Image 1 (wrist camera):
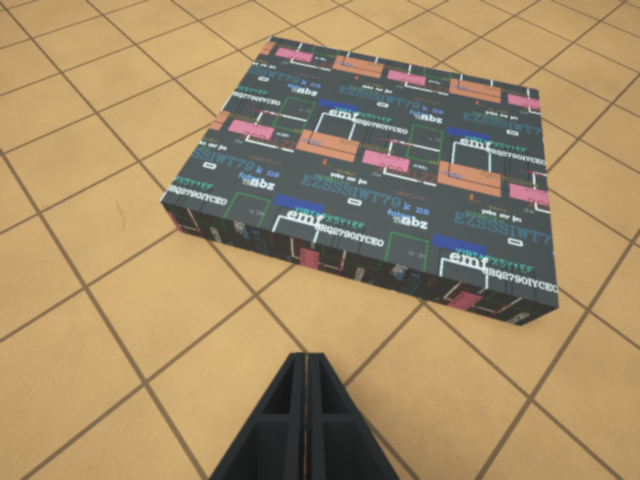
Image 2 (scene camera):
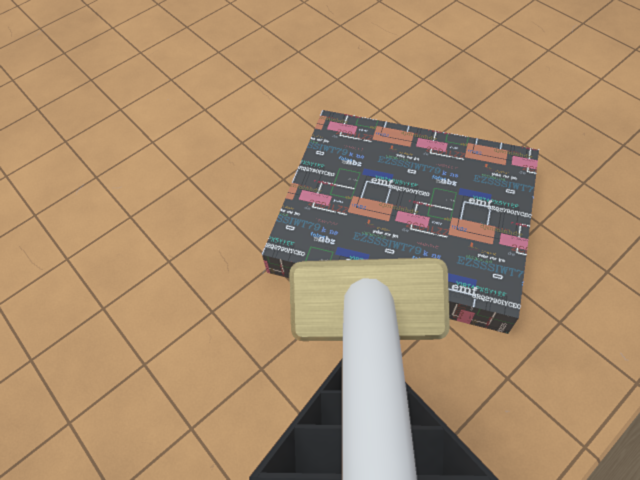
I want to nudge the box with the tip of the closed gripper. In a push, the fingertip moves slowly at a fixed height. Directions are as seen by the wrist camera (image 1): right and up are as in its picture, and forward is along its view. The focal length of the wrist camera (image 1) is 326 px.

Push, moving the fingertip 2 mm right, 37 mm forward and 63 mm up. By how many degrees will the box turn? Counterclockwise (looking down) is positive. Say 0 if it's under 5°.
-12

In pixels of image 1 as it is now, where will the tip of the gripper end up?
(314, 187)

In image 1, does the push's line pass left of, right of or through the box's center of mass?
Left of it
